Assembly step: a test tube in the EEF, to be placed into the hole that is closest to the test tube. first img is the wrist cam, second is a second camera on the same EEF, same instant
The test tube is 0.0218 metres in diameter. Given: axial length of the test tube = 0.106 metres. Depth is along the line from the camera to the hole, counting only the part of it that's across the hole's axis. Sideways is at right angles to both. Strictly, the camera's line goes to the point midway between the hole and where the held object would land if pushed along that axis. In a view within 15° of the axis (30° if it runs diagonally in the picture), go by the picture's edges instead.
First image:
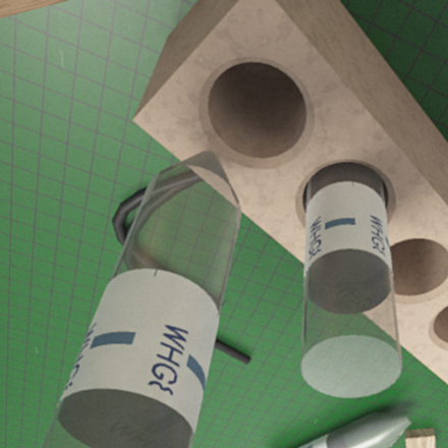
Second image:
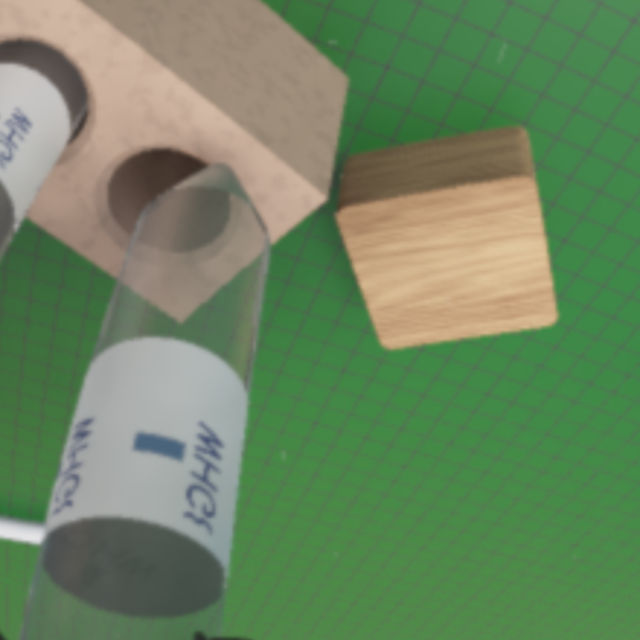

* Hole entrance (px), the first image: (256, 117)
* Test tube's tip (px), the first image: (208, 160)
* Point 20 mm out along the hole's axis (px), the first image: (250, 163)
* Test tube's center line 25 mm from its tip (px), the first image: (189, 222)
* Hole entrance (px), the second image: (165, 208)
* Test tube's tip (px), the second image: (220, 175)
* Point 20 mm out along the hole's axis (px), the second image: (139, 276)
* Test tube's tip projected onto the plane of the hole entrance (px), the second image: (224, 163)
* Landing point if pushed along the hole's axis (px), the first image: (210, 151)
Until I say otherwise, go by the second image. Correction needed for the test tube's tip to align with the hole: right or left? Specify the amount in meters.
0.007 m left
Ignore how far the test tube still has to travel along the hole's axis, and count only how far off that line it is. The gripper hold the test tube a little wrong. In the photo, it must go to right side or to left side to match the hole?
Left side
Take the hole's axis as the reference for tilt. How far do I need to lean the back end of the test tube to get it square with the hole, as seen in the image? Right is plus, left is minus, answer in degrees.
-2°
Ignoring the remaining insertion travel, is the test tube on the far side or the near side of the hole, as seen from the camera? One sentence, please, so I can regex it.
It is on the near side.
